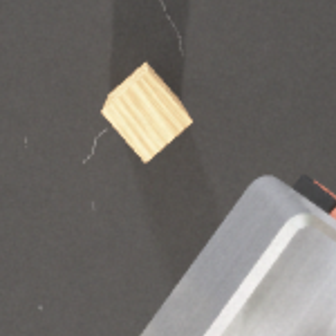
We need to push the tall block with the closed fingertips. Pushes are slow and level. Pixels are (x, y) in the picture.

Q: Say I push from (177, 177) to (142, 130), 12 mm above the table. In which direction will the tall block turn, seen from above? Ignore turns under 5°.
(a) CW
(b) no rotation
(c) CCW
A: a
